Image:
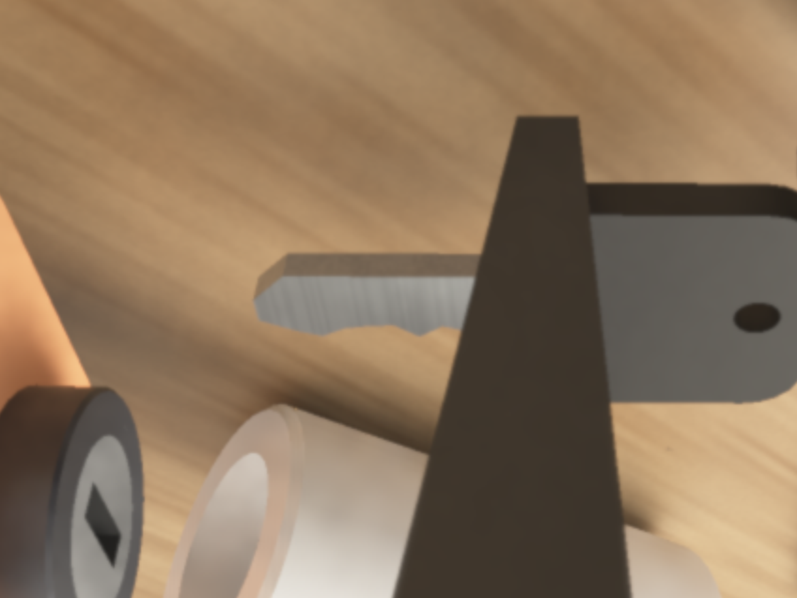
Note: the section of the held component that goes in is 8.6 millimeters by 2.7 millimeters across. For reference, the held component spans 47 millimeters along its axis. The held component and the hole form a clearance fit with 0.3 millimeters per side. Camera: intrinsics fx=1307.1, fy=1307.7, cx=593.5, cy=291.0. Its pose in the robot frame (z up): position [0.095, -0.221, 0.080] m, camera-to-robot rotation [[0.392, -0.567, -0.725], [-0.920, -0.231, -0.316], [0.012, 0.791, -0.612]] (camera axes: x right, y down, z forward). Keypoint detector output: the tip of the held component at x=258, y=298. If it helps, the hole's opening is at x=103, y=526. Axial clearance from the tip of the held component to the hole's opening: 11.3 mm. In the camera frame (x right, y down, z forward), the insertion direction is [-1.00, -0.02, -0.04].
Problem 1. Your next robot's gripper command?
Swing the held component's tail end 2° away from the viewer, pivoting on its leading end. Turn it 3° anticlockwise, as seen from its tail end. Move the held component 19 mm toward the bottom of the picture and 2 mm toward the viewer. Then guide it straight in.
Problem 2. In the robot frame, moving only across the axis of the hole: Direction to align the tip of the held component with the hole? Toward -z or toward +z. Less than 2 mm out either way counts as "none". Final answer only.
+z
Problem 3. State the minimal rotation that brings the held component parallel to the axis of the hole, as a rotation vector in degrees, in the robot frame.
[1, 0, -2]
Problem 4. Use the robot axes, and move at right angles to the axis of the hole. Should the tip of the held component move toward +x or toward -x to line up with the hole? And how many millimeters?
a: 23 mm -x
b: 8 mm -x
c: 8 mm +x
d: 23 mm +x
b
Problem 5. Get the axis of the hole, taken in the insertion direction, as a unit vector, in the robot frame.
[-0.35, 0.93, 0.00]
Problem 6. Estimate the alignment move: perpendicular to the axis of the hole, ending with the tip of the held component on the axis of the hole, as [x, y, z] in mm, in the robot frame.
[-7.6, -2.9, 17.3]
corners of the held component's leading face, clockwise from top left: x=258, y=276, x=264, y=296, x=258, y=320, x=252, y=300
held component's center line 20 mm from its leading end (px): x=494, y=299
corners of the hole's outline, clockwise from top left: x=92, y=480, x=121, y=534, x=113, y=569, x=83, y=517
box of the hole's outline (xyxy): [83, 480, 121, 569]
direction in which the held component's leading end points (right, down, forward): [-1.00, -0.01, 0.00]
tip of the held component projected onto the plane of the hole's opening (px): x=123, y=296
